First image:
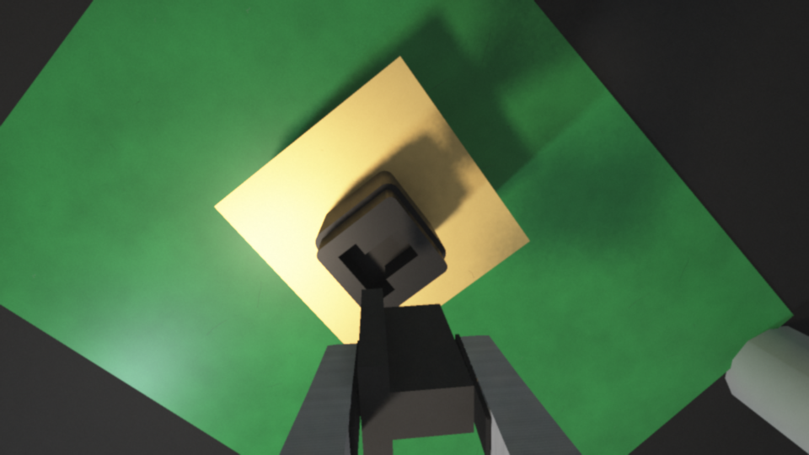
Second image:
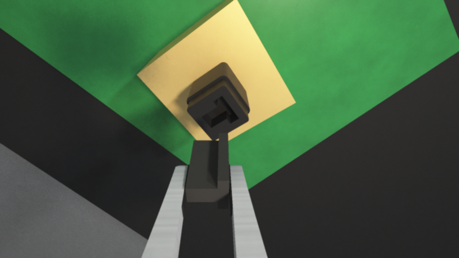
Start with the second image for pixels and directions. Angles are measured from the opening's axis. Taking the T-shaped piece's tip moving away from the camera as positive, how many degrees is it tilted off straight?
-3°
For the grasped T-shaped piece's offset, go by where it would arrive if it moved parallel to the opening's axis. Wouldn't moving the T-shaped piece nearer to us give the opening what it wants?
No
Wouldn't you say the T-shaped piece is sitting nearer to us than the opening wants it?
Yes
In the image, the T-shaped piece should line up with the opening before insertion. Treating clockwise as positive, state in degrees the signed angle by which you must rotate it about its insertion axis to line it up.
-35°
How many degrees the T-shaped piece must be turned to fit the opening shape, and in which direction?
35° counterclockwise
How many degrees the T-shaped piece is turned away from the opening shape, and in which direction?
35° clockwise
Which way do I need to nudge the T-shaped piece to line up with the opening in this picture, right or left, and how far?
Right, 3.2 mm
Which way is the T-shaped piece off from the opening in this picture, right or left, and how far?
Left, 3.2 mm
